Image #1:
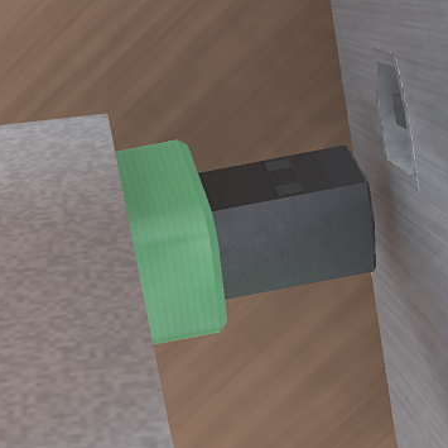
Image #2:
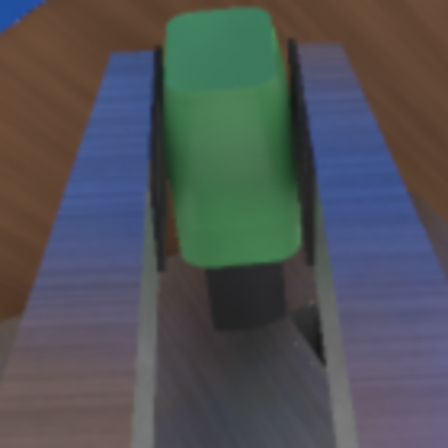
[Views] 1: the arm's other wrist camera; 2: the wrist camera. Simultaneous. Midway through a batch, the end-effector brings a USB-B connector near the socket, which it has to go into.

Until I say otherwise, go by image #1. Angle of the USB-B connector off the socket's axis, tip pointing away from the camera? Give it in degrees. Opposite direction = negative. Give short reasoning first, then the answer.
If it were straight, the USB-B connector would be seen about 80° from end-on
It's seen about 78° from end-on
Its rear end leans 80 - 78 = 2° toward the camera, so its tip points away from the camera
=> 2

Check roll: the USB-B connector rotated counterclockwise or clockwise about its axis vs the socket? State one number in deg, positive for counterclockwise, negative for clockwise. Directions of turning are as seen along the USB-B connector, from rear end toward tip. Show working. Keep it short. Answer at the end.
Across its tip, its midline runs from [358, 162] to [362, 241]
Matched to the socket, that would run from [353, 156] to [367, 248]
So it's rolled about 23° clockwise
=> -23

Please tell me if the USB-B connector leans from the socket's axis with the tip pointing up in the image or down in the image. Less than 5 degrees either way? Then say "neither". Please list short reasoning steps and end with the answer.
Tip at [360, 202]
10 mm back along its center line: [231, 227]
If it were straight, that would be at [230, 226]
The difference has a component of 0.9 px down in the image
At about 13.0 px/mm, that's 0.9 / 13.0 = 0.1 mm
Its rear end leans asin(0.1 / 10) = 1° that way, so its tip points up in the image
=> neither

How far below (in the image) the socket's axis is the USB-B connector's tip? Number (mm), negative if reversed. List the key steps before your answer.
Tip at [360, 202], socket at [393, 116]
Gap along the axis ≈ 2.2 mm
Pushed straight in, it lands at [388, 197]
Its miss has a component of 79.4 px down in the image
Scale that way ≈ 13.57 px/mm
Offset = 79.4 / 13.57 = 5.9 mm
=> 5.9

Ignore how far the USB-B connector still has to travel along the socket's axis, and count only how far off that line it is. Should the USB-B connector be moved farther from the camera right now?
No

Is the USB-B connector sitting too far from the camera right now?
Yes
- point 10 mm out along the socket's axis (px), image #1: [253, 142]
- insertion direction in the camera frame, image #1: [0.98, -0.18, -0.09]
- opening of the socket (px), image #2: [338, 326]
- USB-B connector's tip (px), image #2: [249, 300]
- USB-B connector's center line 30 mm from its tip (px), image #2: [221, 61]
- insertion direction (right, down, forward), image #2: [0.13, 0.81, 0.58]
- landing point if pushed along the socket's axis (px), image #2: [251, 315]

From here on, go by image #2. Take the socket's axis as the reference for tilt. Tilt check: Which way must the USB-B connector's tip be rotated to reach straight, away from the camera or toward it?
The tip must be rotated 2° toward the camera.

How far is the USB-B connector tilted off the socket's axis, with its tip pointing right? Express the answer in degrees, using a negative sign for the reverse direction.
-1

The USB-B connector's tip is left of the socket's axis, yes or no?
yes
